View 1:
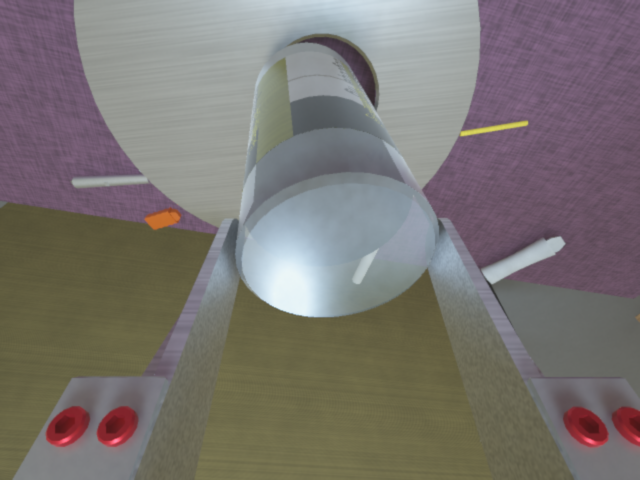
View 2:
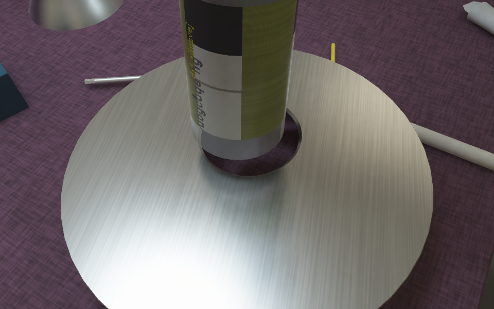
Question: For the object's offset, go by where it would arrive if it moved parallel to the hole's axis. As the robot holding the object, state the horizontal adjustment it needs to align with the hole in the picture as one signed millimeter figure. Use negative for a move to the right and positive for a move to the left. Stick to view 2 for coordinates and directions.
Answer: -8.1 mm
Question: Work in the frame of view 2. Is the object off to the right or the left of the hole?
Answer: It's off to the left.
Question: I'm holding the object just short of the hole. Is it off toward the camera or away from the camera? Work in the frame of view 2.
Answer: It's off toward the camera.
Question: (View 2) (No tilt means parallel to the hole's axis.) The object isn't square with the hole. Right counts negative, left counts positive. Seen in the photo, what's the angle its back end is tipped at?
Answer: -4°
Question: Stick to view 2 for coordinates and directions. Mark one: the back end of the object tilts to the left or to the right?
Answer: right
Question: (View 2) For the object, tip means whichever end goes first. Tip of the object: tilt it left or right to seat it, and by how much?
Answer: Right by 4°
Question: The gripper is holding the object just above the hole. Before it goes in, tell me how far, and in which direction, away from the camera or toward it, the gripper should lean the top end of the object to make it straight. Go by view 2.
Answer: 5 degrees, toward the camera
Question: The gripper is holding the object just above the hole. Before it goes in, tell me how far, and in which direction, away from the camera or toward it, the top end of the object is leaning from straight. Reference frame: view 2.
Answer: 5 degrees, away from the camera
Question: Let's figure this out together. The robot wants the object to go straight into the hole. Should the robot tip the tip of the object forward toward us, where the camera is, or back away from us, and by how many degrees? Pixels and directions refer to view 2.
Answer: Back away from us, 5 degrees.
